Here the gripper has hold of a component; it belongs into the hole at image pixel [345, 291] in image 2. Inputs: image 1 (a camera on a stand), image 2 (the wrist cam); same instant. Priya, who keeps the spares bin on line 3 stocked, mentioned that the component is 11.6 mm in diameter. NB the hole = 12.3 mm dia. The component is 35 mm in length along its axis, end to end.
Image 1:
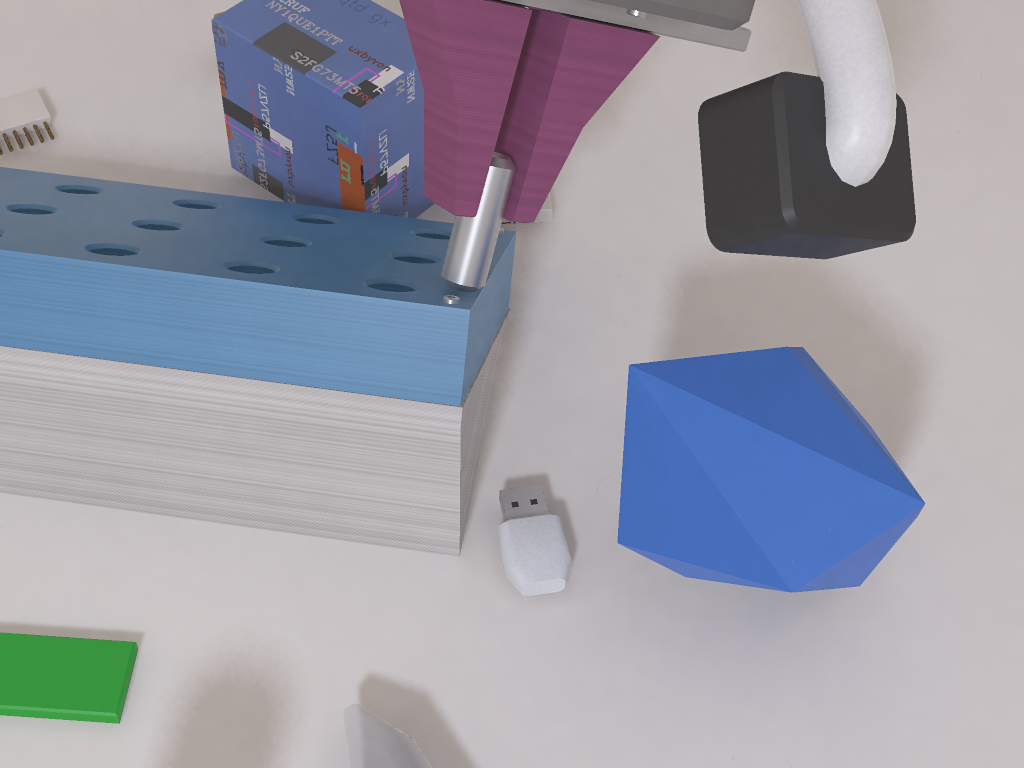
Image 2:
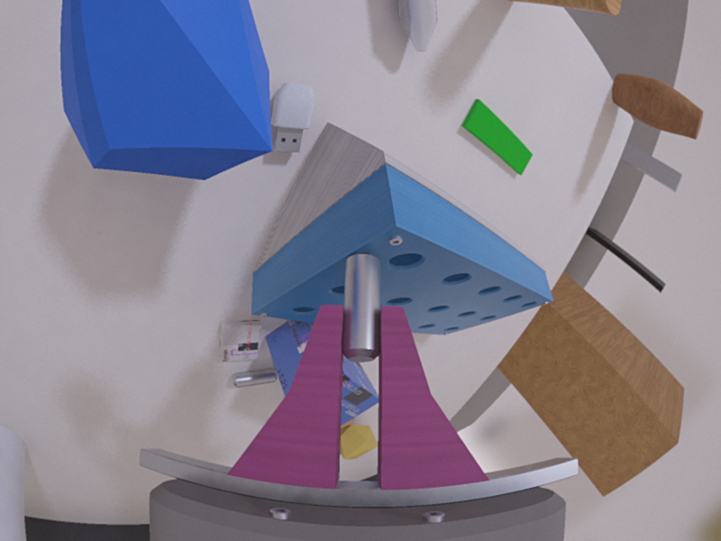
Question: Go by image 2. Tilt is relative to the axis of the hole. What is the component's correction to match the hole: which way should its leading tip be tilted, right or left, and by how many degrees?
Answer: Left, 6 degrees
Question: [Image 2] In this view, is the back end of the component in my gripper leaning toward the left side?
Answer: Yes
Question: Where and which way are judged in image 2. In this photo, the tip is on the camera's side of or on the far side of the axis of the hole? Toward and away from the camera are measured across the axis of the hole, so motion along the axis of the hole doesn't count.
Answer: camera's side
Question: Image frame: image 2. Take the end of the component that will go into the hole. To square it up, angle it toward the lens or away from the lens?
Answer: Toward the lens
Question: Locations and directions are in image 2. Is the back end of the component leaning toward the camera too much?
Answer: Yes
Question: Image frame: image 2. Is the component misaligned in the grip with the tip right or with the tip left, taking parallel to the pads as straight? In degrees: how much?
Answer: 0 degrees
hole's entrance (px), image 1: [415, 257]
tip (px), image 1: [461, 286]
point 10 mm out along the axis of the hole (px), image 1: [418, 221]
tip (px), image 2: [363, 258]
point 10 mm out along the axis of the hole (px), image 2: [346, 312]
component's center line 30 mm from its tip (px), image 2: [361, 344]
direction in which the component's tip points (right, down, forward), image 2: [0.02, -0.87, 0.49]
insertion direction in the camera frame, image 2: [-0.08, -0.92, 0.39]
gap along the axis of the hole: 1 mm
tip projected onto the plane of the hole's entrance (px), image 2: [362, 256]
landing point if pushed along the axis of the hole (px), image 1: [460, 289]
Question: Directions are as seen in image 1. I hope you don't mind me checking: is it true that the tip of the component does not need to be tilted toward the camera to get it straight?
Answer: No
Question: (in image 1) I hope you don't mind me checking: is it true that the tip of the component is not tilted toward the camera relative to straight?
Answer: Yes
